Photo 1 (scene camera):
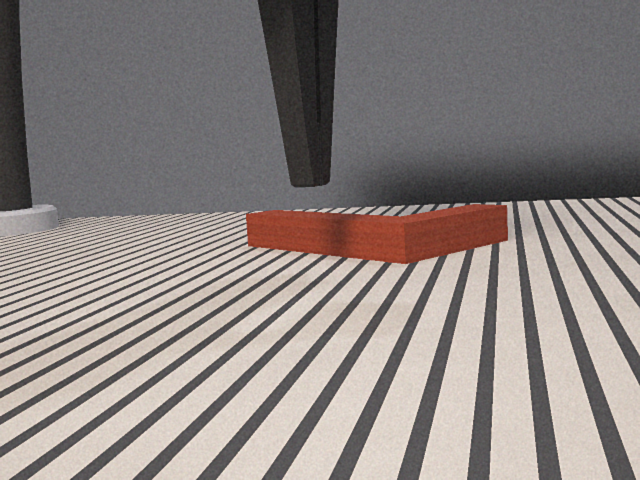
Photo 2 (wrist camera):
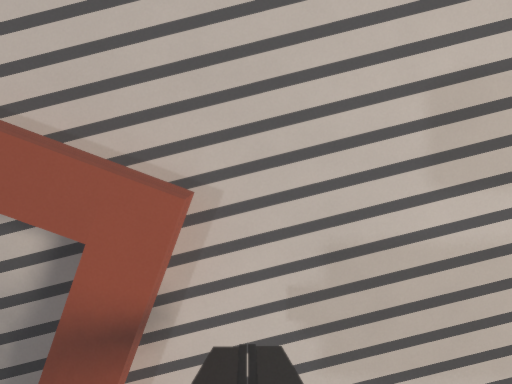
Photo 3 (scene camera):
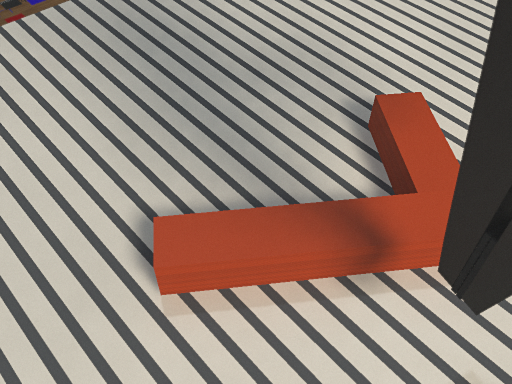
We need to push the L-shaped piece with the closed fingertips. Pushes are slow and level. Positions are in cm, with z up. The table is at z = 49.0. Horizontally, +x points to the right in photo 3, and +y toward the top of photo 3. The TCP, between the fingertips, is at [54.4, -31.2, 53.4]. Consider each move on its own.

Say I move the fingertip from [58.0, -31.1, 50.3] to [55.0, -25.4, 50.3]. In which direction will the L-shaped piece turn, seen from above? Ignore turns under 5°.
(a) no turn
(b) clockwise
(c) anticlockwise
c

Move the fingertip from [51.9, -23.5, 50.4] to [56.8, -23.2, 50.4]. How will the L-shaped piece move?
It slides, and turns clockwise by about 5° (seen from above).

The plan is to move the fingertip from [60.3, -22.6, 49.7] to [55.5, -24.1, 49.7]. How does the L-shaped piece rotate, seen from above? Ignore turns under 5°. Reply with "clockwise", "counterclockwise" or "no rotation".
no rotation

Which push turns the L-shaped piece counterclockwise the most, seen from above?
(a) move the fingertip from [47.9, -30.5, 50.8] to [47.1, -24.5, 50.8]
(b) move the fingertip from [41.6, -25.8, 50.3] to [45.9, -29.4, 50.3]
(b)

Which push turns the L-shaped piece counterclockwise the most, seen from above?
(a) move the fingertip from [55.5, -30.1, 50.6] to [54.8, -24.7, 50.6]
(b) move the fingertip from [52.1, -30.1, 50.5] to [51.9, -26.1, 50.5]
(a)

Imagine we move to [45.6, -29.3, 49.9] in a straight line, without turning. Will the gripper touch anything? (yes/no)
yes

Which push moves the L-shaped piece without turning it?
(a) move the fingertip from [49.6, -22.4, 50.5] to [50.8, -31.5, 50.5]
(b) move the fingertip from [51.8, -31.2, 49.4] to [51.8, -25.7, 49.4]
(b)

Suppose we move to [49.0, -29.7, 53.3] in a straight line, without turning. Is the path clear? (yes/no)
yes
